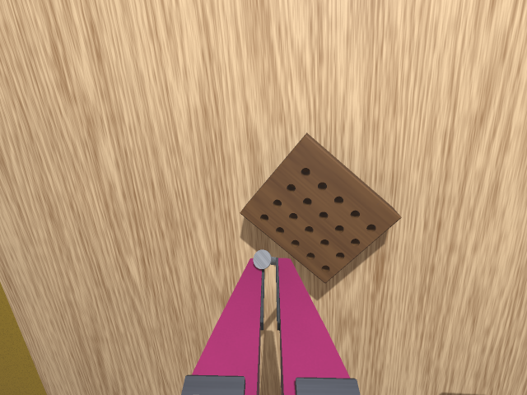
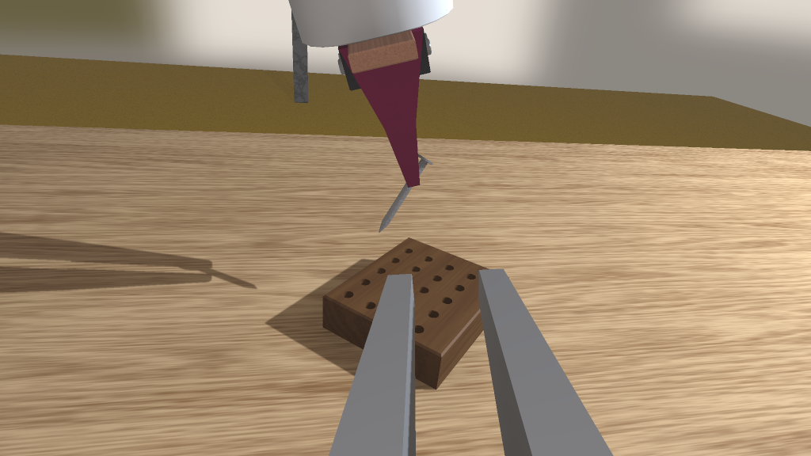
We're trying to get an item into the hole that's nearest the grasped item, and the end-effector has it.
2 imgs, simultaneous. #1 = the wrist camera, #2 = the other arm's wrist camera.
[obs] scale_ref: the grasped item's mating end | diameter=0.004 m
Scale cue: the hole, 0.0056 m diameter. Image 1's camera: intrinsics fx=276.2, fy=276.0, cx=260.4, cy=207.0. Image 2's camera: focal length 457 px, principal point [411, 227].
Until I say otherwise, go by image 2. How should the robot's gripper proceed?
Swing the item's tail end 28° left and 19° closer to the camera, pivoting on its tip. Move the item 2.1 mm right and 0.9 mm closer to the camera. Then push it straight in.
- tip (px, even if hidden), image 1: [290, 263]
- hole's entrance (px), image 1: [295, 243]
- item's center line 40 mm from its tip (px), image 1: [265, 259]
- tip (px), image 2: [379, 232]
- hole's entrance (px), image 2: [380, 270]
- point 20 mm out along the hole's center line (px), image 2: [382, 238]
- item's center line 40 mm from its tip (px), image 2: [421, 166]
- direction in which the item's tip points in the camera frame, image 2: [-0.54, 0.84, 0.11]
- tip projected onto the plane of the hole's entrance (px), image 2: [376, 269]
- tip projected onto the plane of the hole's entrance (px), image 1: [293, 246]
